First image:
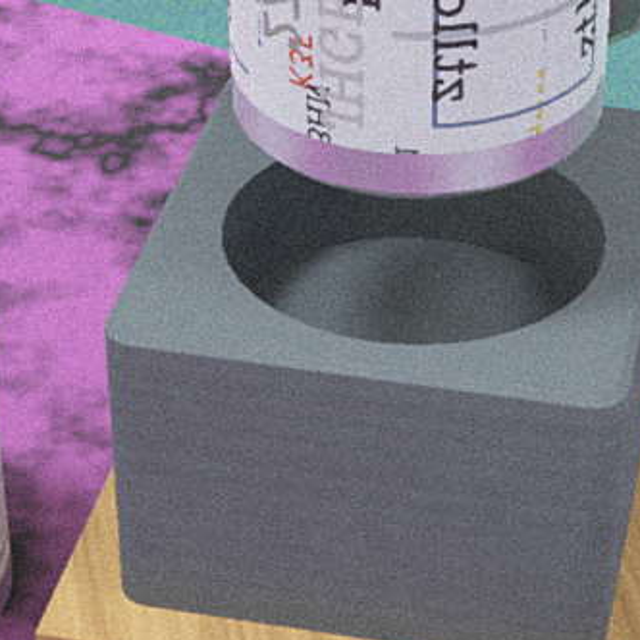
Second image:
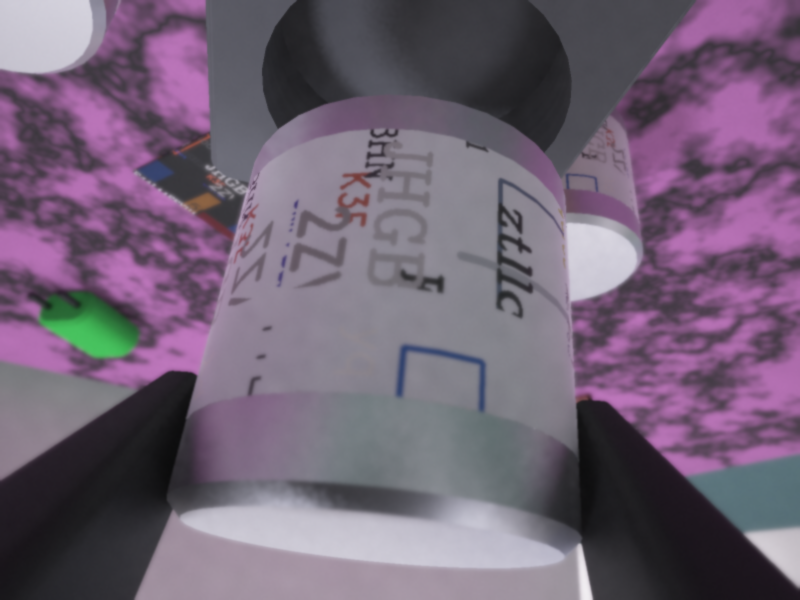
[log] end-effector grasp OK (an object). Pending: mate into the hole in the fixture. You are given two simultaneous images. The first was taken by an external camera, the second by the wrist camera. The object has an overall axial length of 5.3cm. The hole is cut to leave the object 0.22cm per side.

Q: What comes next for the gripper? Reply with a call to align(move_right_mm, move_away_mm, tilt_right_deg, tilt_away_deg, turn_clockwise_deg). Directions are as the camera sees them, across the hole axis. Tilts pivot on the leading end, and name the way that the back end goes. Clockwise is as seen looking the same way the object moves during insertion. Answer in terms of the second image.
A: align(-0.1, -1.1, 1, 0, 0)
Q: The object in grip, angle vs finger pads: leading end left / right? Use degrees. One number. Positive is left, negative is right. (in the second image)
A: -1
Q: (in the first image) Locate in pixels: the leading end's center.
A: (418, 106)
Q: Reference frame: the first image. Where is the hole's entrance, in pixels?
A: (413, 232)
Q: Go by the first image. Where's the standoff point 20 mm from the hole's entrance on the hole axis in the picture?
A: (417, 109)
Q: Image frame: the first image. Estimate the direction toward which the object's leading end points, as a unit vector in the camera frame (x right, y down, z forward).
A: [-0.01, 0.78, 0.63]
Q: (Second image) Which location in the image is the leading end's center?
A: (407, 204)
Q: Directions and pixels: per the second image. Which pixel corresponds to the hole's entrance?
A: (414, 106)
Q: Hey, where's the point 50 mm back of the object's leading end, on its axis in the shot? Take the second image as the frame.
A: (374, 520)
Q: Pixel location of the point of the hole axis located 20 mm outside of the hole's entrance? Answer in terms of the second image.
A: (407, 194)
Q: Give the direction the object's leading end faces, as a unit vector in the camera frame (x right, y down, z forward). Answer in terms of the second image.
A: [0.09, -0.88, 0.47]
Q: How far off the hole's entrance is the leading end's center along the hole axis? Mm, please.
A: 21.2 mm
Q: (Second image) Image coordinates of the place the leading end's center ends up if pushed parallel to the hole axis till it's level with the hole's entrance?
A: (414, 110)
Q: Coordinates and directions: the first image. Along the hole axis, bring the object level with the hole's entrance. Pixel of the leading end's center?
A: (414, 236)
